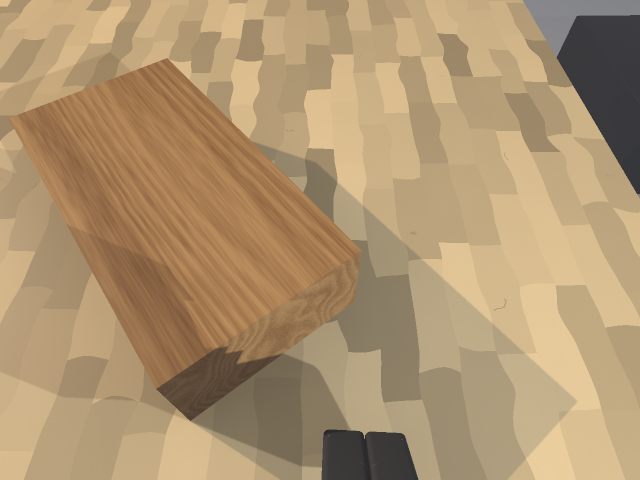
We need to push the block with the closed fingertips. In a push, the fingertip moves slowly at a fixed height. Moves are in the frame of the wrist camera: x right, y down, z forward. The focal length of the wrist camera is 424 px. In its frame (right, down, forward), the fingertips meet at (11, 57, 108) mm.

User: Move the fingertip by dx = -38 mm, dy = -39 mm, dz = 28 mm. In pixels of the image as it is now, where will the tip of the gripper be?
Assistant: (235, 295)

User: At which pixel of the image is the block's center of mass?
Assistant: (176, 207)

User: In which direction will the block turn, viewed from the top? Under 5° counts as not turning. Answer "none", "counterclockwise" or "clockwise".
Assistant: none
